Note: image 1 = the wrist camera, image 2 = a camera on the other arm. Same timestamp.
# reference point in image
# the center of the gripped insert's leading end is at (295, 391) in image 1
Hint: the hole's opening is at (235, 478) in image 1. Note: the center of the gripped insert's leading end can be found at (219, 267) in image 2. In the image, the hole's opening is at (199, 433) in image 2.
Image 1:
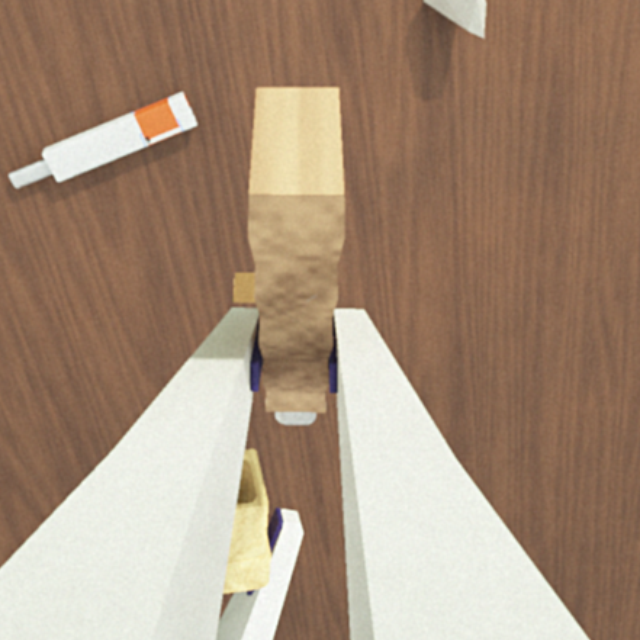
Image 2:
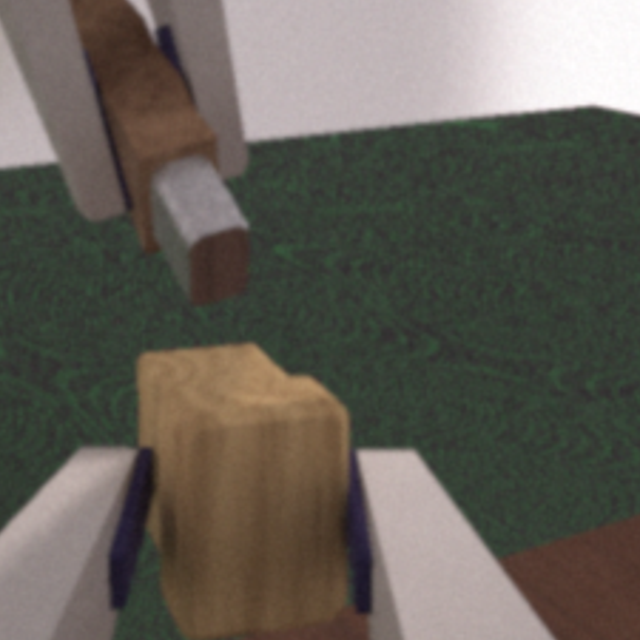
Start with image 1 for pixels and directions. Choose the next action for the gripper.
Swing the gripped insert's back end 3° right and 34° to the far side, pivoting on its tip. Turn it 12° counterclockwise, as seen from its back end. Shift the gripped insert 12.8 mm left and 8.4 mm to the far side. Then slide it straight in.
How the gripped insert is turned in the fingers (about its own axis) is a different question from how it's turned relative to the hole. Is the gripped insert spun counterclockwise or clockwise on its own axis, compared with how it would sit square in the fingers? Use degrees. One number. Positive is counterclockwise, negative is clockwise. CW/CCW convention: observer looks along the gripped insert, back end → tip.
1
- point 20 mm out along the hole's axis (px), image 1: (237, 407)
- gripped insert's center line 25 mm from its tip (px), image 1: (296, 339)
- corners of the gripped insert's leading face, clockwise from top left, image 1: (277, 360), (314, 361), (315, 424), (275, 423)
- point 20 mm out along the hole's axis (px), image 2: (159, 377)
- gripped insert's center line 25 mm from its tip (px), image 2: (153, 148)
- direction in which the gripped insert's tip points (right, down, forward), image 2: [0.38, 0.67, -0.63]
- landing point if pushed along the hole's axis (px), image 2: (295, 328)
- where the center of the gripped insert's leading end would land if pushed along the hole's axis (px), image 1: (287, 507)
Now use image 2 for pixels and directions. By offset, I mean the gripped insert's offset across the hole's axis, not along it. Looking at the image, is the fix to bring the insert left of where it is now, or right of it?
The fix is to bring it left.
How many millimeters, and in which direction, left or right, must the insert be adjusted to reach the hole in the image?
10.7 mm, left
